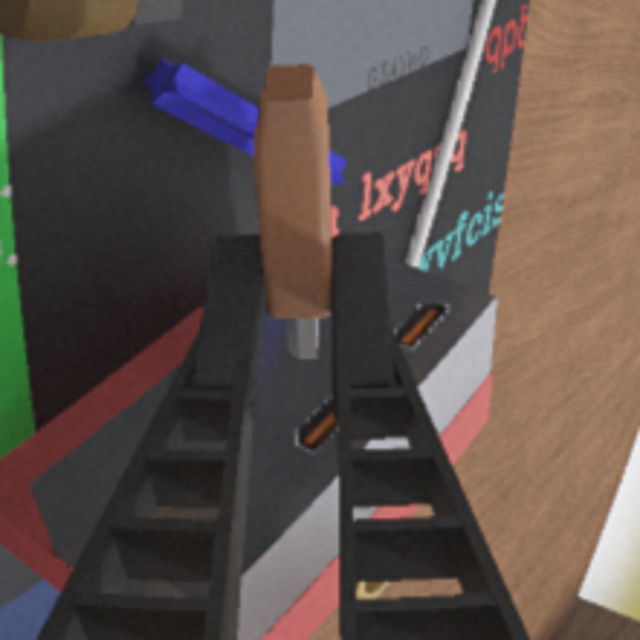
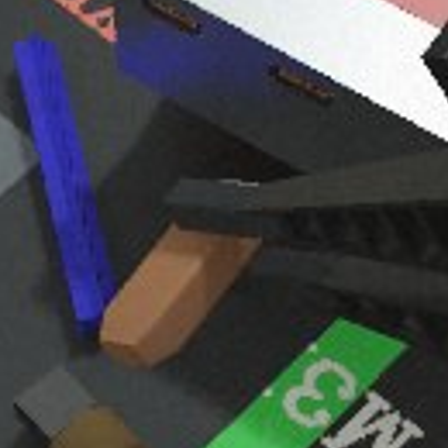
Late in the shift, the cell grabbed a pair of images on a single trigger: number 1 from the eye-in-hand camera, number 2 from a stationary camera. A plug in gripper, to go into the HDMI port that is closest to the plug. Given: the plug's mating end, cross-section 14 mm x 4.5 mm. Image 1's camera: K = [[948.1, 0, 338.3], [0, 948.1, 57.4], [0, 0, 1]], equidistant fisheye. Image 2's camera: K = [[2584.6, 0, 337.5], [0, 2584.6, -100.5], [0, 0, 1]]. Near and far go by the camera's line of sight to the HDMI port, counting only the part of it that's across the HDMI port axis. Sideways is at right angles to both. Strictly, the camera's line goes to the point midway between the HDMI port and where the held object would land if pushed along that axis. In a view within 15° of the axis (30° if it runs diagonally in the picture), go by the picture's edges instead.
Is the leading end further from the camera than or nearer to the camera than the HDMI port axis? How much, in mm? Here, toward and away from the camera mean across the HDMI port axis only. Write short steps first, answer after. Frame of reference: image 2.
Image 2: leading end at [251, 189], HDMI port at [300, 87]
Image 1: leading end at [303, 330], HDMI port at [325, 420]
Let g be the gap along the axis, d the offset away from image 2's camera, and s the offset to the right in image 2
s ≈ 4.9 mm
In image 2 it looks 21.8 mm out along the axis: 0.88 g + 0.47 d = 21.8
In image 1 it looks -2.8 mm across the axis (right is positive): -0.54 d - 0.84 s = -2.8
Solving: g = 26.1 mm, d = -2.4 mm
Answer: nearer, 2.4 mm
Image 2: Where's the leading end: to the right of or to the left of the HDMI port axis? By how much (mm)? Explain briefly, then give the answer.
Leading end at [251, 189], HDMI port at [300, 87]
Gap along the axis ≈ 26.2 mm
Pushed straight in, it lands at [323, 97]
Its miss has a component of 24.2 px to the right
Scale that way ≈ 4.91 px/mm
Offset = 24.2 / 4.91 = 4.9 mm
Answer: right, 4.9 mm
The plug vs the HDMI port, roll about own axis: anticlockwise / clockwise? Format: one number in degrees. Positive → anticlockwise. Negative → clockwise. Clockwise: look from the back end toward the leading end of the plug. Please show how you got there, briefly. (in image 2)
Across its leading end, its midline runs from [246, 181] to [257, 197]
Matched to the HDMI port, that would run from [251, 183] to [251, 195]
So it's rolled about 35° anticlockwise
Answer: 35
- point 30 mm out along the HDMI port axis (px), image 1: [319, 292]
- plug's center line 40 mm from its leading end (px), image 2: [134, 339]
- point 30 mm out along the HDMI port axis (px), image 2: [217, 192]
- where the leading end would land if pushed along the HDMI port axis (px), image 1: [311, 441]
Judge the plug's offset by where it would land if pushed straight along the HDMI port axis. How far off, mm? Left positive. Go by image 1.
2.8 mm
